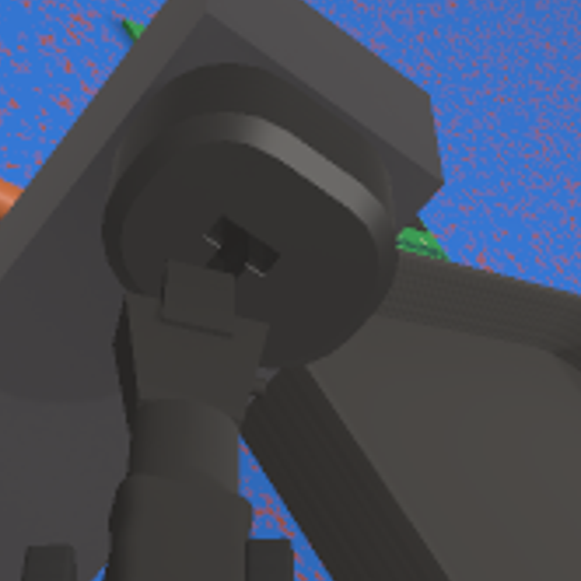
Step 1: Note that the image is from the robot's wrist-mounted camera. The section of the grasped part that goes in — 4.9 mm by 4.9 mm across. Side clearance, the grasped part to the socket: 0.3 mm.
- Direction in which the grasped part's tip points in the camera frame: [-0.03, -0.54, 0.84]
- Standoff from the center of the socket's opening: 8.9 mm
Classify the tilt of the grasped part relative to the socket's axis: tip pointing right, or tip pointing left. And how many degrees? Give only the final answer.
1° left
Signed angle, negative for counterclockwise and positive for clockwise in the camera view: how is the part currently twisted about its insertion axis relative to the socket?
-22°
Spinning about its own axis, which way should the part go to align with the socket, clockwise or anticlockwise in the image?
It should go clockwise.
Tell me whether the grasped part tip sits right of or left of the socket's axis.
Left
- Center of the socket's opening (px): (230, 261)
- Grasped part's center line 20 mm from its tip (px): (185, 445)
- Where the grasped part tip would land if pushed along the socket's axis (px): (198, 238)
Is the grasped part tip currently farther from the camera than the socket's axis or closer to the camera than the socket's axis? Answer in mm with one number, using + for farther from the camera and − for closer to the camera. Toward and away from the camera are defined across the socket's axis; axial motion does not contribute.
-1.7
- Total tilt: 1°
